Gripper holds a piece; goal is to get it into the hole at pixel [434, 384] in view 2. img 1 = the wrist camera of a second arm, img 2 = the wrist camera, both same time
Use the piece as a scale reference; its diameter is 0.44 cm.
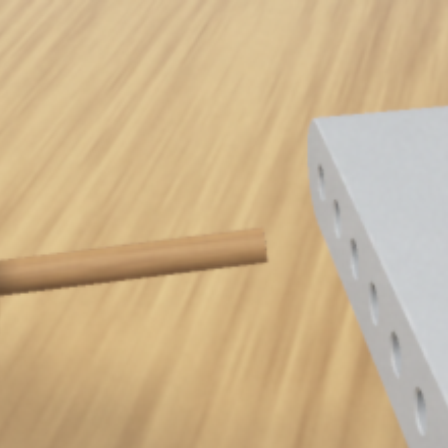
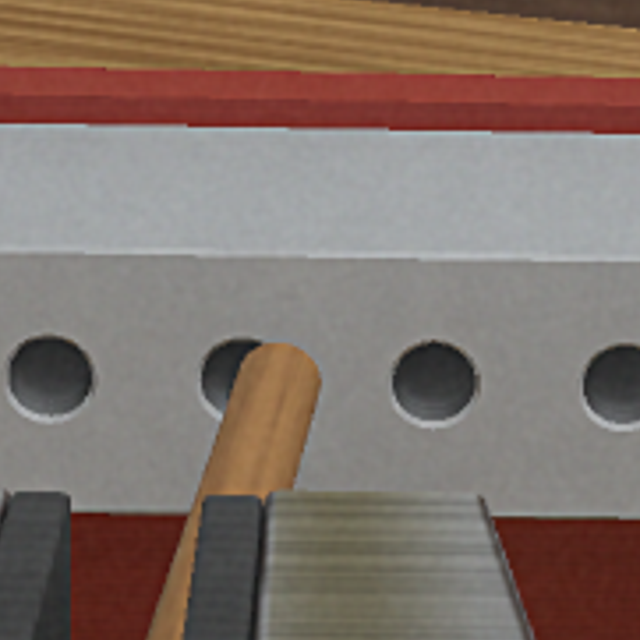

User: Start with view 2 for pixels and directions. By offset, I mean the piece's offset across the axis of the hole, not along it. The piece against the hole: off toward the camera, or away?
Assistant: toward the camera

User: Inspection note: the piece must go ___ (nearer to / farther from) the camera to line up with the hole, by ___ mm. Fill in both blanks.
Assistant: Farther from, 5 mm

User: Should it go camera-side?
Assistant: No.

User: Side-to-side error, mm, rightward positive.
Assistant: -8 mm

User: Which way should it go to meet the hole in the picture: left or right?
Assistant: Right

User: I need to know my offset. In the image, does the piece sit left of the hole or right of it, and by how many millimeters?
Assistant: Left of it, 8 mm

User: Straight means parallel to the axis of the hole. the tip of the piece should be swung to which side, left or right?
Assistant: left

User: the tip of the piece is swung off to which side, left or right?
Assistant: right

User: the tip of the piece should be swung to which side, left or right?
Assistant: left

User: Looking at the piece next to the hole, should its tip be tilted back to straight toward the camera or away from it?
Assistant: Its tip should be tilted back away from the camera.

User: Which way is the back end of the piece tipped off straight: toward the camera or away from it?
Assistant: The back end is tipped away from the camera.

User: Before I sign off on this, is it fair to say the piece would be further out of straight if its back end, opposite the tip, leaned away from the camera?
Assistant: Yes
